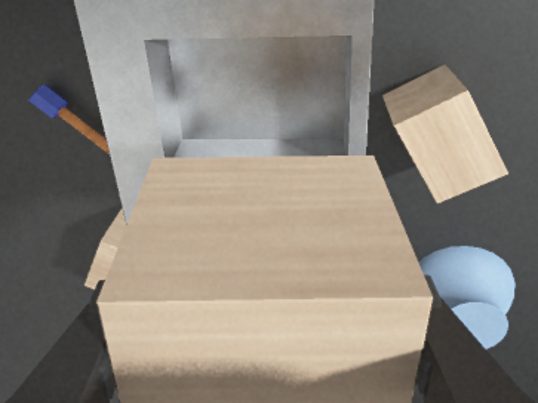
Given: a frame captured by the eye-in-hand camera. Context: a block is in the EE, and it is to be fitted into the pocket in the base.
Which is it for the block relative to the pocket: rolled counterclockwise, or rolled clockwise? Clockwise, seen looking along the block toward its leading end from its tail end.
Clockwise

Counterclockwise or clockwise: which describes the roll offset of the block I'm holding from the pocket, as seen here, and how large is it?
Clockwise, 2.3°.

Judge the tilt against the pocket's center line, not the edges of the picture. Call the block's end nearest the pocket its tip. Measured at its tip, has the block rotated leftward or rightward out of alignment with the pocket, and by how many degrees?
Leftward, 5.5°

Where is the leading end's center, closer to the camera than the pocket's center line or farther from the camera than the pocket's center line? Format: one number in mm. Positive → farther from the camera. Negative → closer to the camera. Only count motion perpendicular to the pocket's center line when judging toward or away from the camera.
13

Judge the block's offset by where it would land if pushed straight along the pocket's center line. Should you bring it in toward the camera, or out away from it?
In toward the camera

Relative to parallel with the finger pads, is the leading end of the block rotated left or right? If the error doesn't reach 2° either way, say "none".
none

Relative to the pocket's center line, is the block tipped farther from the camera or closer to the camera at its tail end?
Closer

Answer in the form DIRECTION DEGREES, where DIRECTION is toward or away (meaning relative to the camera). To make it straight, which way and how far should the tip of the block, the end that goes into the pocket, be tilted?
toward 2.4

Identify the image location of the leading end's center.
(264, 220)

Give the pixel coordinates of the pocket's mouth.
(250, 109)

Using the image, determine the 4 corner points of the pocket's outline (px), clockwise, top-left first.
(143, 39), (352, 35), (347, 173), (166, 171)

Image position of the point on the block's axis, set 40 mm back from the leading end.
(265, 365)

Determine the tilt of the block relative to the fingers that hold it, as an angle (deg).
0.0°

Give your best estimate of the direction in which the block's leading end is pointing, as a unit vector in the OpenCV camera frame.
[-0.01, -0.44, 0.90]

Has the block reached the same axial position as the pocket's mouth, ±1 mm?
No

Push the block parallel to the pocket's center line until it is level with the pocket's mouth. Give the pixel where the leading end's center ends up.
(273, 150)

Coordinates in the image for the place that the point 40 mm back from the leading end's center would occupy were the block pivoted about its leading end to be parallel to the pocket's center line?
(243, 368)
